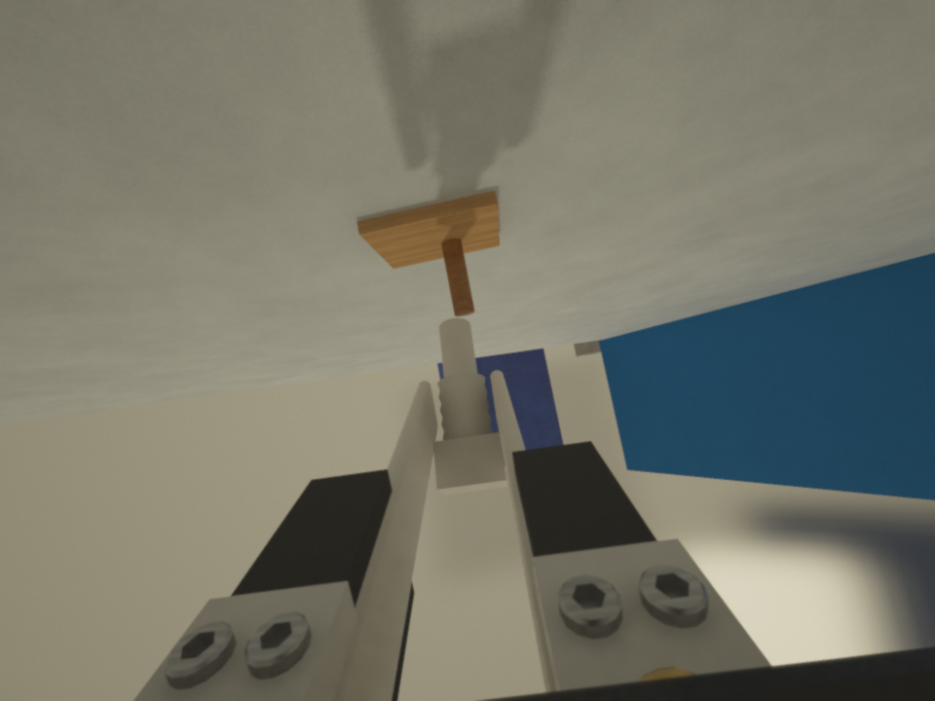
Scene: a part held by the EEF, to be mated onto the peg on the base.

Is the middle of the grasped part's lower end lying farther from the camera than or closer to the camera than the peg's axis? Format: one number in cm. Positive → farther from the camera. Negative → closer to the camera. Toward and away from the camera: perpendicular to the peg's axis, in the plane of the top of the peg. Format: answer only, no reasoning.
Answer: 0.0

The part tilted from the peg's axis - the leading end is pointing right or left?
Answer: Right

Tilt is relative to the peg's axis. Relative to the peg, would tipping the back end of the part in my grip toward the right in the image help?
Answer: Yes

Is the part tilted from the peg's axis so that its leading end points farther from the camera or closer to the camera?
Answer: Farther

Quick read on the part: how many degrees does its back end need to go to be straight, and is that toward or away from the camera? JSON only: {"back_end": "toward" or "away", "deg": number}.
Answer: {"back_end": "away", "deg": 18.7}
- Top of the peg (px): [464, 313]
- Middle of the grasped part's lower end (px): [454, 325]
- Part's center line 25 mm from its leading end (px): [462, 387]
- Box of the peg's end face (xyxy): [454, 310, 474, 316]
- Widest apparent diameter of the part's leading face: 32 px
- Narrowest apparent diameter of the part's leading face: 15 px
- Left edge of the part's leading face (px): [439, 327]
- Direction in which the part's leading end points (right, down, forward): [-0.12, -0.90, 0.41]
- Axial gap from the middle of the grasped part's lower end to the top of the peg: 0.4 cm
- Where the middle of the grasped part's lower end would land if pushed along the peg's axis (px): [452, 316]
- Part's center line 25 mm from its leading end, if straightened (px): [466, 390]
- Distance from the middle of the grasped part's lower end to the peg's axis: 0.5 cm
